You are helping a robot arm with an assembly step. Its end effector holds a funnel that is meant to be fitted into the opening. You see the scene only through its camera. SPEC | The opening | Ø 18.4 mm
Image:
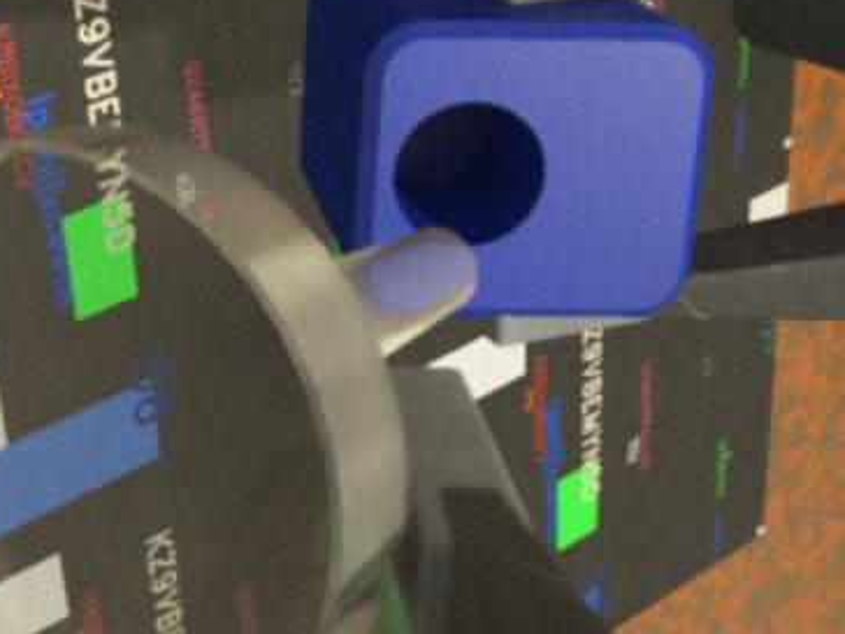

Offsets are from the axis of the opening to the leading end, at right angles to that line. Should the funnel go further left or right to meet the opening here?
right
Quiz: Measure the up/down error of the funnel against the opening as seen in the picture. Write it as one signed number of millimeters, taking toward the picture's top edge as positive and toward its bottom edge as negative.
-6 mm
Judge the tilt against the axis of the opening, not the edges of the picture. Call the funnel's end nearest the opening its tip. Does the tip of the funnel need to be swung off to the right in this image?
No.
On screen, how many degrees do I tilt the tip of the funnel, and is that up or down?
7°, up
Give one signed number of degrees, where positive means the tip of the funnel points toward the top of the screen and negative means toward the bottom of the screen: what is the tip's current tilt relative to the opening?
-7
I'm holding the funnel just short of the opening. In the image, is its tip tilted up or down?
Down
